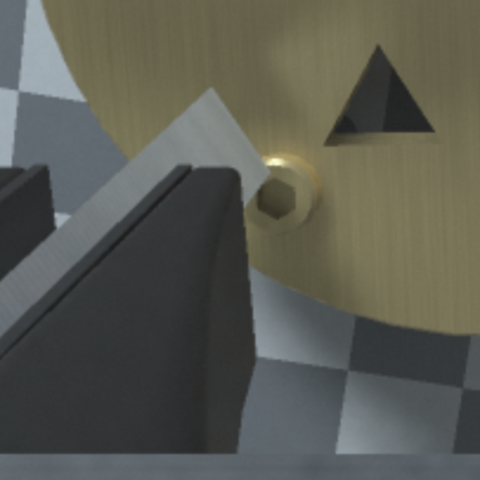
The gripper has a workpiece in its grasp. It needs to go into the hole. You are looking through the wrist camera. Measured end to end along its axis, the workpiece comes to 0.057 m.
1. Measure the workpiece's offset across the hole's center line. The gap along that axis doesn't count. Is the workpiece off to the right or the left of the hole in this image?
The left
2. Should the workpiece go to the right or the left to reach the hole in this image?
The right
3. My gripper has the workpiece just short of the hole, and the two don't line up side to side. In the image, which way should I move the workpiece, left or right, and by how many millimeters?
Right, 11.9 mm
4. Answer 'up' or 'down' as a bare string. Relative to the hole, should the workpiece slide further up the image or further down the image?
up
